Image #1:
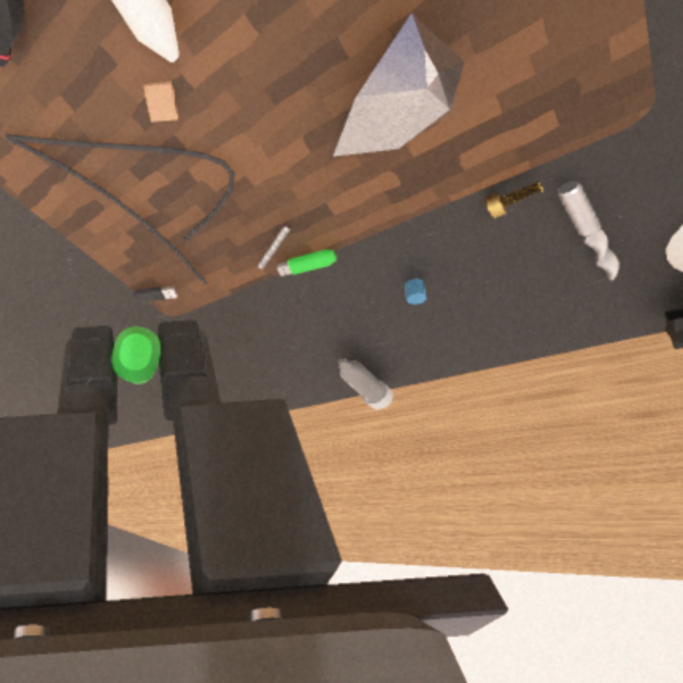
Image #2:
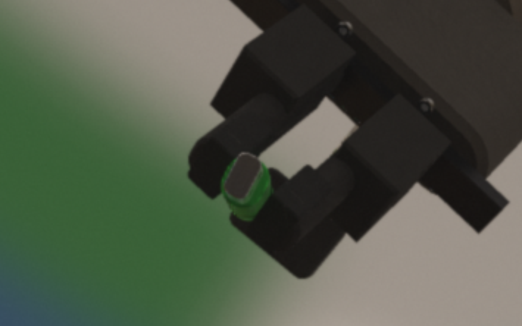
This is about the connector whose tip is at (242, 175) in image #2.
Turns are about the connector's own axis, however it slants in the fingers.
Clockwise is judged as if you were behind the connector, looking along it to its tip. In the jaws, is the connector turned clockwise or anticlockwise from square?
Clockwise

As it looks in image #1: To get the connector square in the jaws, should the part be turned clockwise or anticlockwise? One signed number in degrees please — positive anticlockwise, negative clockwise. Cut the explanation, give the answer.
16
